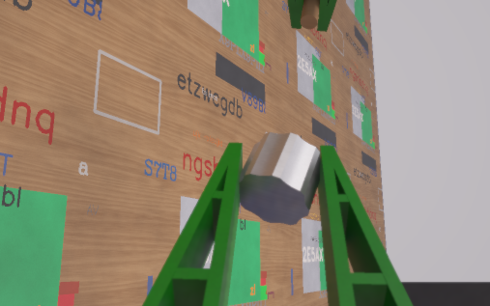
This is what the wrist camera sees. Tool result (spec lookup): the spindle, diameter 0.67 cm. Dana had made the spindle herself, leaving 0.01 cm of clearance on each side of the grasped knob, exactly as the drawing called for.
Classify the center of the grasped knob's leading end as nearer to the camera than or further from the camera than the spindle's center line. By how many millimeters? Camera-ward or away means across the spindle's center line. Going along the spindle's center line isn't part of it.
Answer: 3 mm further

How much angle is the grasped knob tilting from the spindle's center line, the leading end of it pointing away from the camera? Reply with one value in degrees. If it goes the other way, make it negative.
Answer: 2

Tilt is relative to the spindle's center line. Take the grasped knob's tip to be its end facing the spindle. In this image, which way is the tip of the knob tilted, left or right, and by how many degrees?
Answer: Right, 10 degrees

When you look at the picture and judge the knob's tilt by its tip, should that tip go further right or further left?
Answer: The tip should go further left.
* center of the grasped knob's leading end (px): (288, 157)
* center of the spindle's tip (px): (308, 22)
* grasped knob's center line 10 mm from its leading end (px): (278, 181)
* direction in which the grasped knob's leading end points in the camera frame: [0.31, -0.67, 0.68]
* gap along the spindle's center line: 65 mm
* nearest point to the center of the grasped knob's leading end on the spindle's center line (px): (288, 150)
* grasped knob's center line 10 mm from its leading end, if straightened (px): (284, 184)
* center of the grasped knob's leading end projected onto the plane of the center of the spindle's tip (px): (308, 29)
